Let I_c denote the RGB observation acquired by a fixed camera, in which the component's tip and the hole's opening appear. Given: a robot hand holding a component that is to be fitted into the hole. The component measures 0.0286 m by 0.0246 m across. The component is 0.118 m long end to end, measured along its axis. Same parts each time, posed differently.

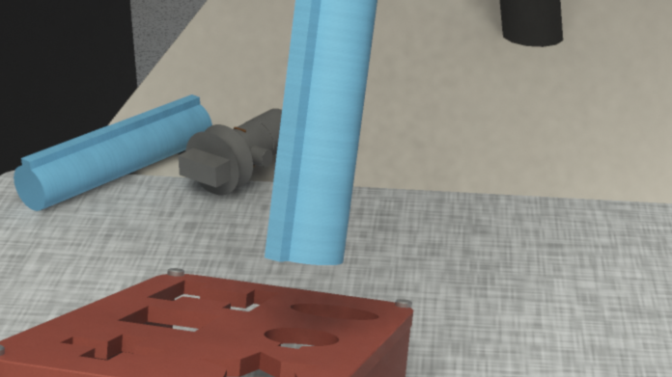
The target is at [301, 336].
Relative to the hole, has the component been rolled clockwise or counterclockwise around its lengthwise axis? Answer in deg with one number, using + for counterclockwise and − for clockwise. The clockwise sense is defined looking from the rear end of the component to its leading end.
-25

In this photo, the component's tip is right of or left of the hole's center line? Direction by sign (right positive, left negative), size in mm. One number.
-1.0

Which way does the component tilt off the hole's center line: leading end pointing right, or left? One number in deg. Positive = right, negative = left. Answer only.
-2

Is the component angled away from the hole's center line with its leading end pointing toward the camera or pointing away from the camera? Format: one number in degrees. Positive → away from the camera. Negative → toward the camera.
-1

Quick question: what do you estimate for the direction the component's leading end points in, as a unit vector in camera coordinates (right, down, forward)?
[-0.15, 0.98, 0.16]

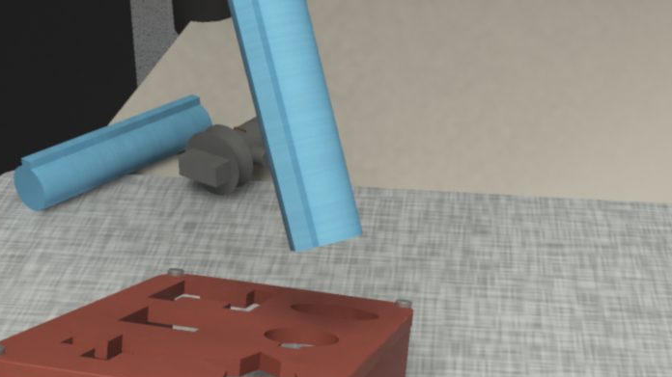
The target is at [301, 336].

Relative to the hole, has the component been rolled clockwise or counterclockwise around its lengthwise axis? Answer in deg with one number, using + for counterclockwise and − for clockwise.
-12

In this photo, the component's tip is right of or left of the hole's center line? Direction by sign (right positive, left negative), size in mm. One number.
5.5

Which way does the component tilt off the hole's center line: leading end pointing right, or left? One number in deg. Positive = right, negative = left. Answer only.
19

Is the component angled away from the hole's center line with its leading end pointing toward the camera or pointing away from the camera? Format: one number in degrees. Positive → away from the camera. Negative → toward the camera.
-6

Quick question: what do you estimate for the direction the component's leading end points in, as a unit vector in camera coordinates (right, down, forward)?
[0.23, 0.97, 0.11]

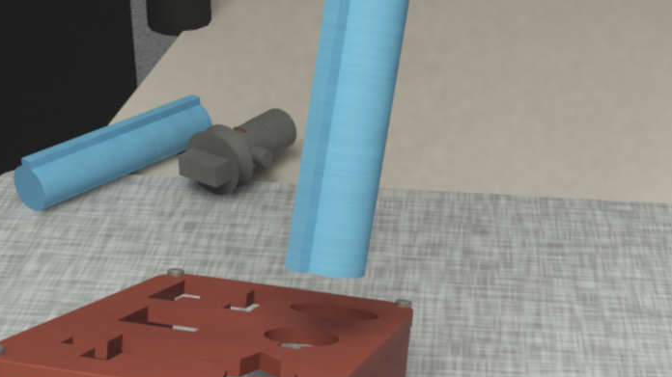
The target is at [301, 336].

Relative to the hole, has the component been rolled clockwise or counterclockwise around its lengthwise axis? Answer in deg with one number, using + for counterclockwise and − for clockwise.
-31

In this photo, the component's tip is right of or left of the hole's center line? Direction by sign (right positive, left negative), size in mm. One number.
6.5

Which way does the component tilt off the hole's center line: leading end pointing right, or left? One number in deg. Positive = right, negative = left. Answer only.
-4

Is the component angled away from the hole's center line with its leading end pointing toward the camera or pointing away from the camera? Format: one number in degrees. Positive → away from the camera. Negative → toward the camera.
1

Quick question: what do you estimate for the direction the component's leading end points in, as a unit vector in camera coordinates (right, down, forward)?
[-0.18, 0.97, 0.18]

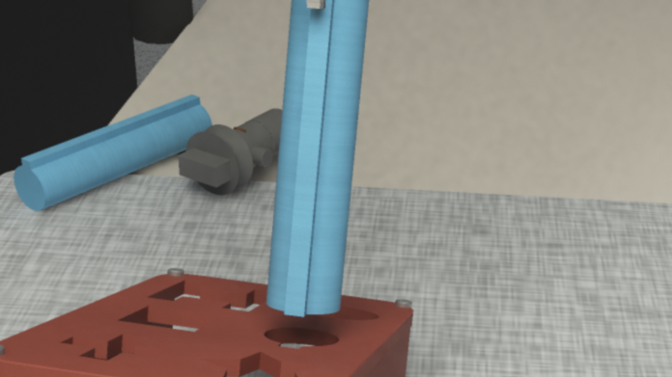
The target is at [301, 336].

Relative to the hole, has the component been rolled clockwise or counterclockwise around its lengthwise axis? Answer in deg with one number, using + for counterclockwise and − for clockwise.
5

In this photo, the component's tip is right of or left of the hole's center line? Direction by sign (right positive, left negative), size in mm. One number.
-0.4

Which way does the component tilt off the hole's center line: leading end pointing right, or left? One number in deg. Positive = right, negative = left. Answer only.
0

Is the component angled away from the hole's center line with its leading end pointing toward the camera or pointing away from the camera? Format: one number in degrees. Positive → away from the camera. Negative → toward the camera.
0

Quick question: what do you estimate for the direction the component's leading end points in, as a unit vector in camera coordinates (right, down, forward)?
[-0.11, 0.98, 0.18]

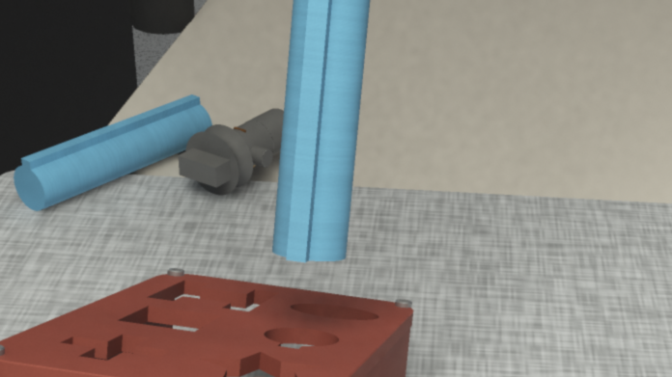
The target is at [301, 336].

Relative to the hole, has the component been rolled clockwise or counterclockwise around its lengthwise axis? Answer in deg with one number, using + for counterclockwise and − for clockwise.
0

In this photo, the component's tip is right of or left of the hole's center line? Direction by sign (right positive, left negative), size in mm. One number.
0.0

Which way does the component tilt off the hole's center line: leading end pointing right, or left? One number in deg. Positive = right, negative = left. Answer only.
0

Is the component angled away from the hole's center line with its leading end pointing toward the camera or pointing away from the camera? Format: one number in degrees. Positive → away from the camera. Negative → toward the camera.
0

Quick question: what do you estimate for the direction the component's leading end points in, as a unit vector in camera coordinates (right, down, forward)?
[-0.11, 0.98, 0.18]

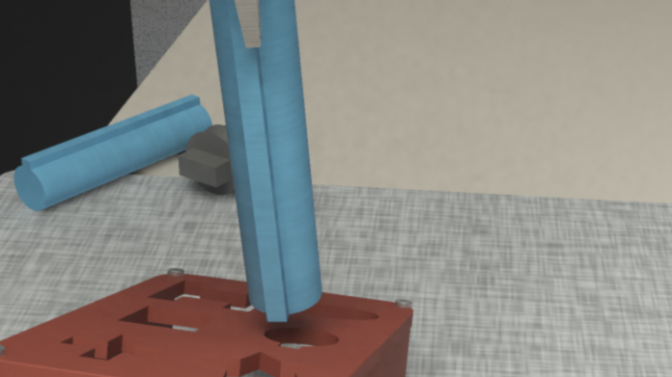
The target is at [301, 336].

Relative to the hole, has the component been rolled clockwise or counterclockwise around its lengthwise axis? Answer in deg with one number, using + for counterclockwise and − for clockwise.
7

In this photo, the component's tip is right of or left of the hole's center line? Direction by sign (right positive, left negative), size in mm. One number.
-6.7

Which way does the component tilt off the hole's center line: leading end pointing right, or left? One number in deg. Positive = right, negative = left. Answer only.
9

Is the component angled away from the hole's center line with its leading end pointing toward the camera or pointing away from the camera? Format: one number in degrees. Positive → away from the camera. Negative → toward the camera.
22

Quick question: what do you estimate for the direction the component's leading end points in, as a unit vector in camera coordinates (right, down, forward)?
[0.01, 0.84, 0.54]

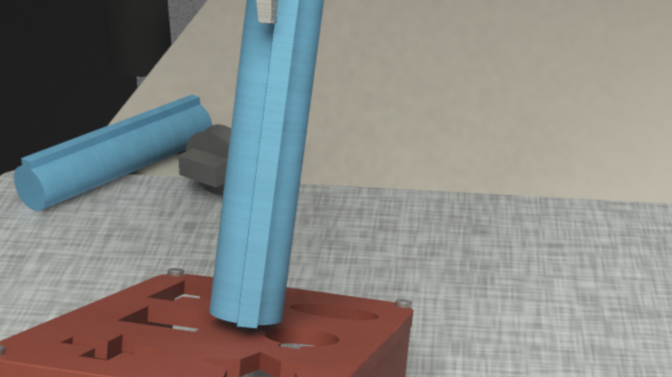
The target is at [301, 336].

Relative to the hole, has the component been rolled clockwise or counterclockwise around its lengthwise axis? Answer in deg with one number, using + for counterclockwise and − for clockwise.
19

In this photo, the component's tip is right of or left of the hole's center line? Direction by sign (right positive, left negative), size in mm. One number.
-19.2

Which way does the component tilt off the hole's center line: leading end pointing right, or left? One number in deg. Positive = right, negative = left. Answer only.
-2

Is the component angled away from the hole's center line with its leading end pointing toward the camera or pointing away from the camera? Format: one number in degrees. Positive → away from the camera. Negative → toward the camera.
1

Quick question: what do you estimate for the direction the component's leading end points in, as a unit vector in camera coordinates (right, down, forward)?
[-0.16, 0.97, 0.18]

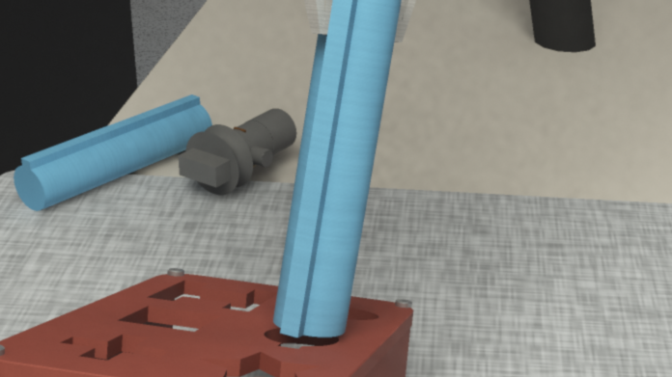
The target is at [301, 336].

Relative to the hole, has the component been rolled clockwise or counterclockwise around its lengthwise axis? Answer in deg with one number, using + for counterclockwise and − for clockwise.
-9

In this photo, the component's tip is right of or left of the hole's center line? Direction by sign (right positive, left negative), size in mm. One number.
2.2

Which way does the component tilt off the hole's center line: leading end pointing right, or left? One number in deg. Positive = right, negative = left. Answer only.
-4

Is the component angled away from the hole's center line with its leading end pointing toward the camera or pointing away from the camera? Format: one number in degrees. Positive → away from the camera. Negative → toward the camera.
3

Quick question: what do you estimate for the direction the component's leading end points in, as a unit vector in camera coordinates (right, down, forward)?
[-0.19, 0.96, 0.22]
